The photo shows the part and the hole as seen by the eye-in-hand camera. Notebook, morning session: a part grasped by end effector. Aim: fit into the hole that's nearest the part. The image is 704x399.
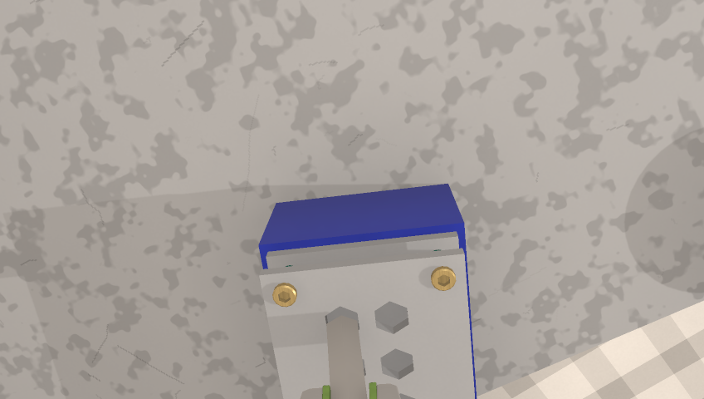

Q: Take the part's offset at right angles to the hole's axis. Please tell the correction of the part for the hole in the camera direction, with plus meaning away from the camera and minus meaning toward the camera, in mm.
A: -1.0 mm
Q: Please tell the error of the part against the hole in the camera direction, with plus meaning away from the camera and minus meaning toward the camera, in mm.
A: +1.0 mm
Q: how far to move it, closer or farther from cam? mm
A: closer, 1.0 mm
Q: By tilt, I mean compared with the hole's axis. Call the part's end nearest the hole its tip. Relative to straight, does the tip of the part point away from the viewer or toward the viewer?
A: toward
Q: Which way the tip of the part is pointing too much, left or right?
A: It points too much to the left.
